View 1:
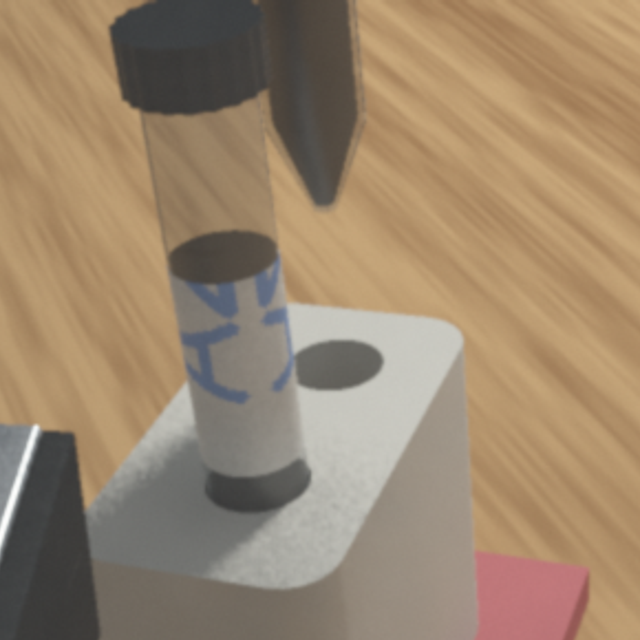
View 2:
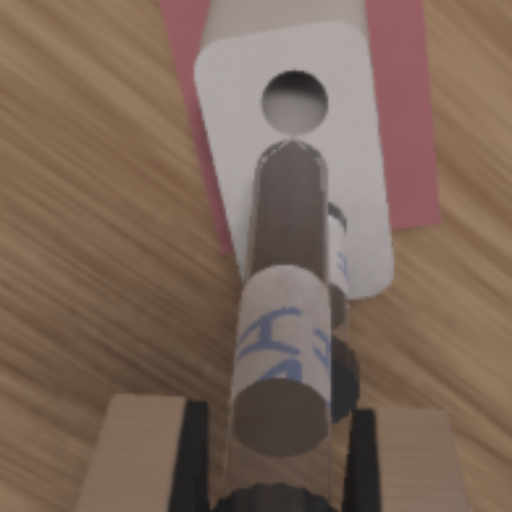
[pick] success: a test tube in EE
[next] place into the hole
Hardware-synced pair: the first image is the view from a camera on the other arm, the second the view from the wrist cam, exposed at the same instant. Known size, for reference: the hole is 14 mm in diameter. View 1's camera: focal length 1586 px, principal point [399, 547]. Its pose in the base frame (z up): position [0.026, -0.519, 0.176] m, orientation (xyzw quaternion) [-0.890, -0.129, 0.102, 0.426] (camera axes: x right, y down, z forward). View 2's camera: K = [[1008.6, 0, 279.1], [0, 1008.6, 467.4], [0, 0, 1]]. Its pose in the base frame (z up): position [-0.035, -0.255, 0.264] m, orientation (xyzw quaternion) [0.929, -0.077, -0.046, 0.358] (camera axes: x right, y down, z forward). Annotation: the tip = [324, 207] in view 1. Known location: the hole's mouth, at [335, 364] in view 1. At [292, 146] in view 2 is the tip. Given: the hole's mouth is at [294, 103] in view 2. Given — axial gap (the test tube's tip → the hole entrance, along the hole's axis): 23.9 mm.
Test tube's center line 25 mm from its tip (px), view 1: [304, 25]
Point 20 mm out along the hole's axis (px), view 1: [321, 239]
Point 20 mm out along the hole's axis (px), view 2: [292, 145]
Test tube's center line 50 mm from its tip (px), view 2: [286, 288]
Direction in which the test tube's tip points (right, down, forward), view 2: [0.03, -0.67, 0.74]
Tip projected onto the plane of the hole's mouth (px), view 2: [295, 95]
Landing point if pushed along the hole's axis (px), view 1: [341, 358]
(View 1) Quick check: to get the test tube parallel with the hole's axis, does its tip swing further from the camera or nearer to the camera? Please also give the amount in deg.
0 degrees
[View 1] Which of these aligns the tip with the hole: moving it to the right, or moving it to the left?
Left
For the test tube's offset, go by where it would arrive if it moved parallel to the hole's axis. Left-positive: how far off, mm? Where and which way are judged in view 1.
-1.0 mm
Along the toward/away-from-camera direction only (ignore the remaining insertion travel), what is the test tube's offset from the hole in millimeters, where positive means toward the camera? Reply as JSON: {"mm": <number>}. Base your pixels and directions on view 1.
{"mm": -1.4}
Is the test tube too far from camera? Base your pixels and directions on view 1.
Yes
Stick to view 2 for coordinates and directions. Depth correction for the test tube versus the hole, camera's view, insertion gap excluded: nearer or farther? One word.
farther
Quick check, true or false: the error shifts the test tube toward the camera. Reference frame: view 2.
True
